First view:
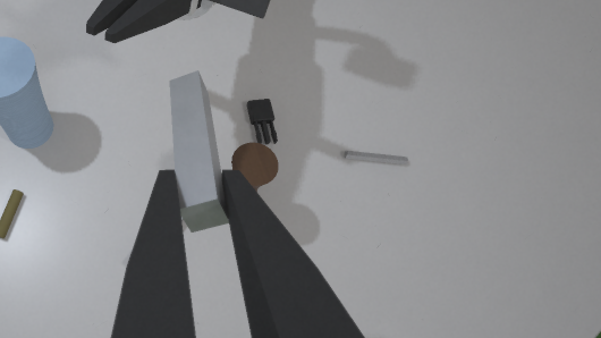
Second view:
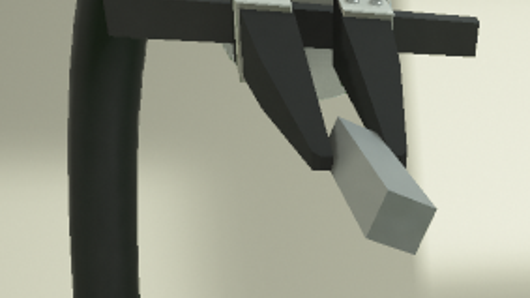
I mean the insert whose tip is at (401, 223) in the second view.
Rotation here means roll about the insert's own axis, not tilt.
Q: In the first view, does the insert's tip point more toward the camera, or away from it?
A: Away
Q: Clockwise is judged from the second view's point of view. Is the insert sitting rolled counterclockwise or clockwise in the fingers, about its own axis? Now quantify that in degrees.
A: Clockwise, 24 degrees
